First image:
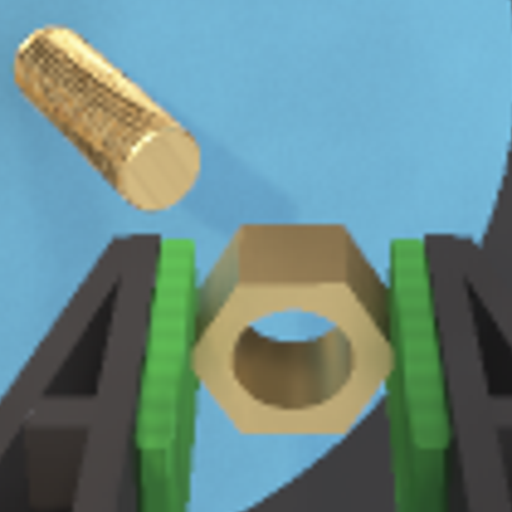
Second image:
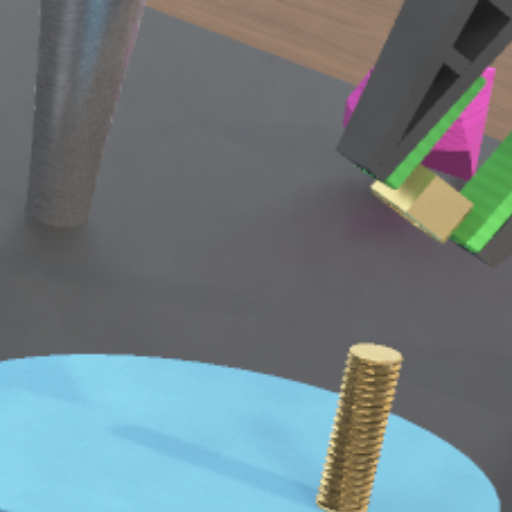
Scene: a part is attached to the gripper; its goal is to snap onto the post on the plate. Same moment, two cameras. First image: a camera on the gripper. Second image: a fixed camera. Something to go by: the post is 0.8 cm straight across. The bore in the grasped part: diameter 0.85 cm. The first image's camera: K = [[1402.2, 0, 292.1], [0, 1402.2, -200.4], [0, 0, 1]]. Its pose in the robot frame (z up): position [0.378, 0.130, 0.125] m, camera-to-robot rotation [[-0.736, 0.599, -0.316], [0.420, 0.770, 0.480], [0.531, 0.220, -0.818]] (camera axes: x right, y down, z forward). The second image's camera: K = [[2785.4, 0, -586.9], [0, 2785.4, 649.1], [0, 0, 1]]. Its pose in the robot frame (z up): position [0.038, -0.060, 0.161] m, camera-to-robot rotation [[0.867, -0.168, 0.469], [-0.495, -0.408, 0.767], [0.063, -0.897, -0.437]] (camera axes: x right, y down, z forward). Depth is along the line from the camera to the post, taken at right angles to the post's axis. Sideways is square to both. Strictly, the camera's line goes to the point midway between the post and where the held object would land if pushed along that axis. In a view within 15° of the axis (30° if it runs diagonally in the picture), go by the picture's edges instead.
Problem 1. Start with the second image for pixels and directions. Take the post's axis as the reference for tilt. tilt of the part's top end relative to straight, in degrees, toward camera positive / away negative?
-17°
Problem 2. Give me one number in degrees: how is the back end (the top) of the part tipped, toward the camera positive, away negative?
-17°
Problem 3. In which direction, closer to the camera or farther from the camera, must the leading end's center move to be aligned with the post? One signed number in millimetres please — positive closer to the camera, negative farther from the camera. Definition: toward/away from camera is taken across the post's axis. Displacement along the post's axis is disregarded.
0
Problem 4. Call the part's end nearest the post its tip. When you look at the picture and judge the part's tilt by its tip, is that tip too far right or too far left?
The tip is too far left.
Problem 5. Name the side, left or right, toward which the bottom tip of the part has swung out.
left
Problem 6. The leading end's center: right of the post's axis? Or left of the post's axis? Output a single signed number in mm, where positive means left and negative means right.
0
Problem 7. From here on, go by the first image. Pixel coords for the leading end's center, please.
(292, 295)
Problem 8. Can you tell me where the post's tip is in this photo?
(163, 171)
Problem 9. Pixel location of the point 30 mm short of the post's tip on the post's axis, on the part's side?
(362, 362)
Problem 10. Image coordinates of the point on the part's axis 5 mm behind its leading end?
(292, 342)
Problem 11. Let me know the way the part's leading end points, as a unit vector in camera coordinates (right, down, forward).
[0.00, -0.34, 0.94]
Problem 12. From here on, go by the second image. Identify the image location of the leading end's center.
(406, 217)
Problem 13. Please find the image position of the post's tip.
(376, 352)
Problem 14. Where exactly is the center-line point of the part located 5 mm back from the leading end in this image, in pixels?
(429, 189)
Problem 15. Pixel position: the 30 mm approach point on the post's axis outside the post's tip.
(420, 157)
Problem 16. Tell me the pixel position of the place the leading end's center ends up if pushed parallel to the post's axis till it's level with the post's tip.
(375, 352)
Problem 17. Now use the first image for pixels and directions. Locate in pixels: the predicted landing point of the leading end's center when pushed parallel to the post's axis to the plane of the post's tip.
(163, 171)
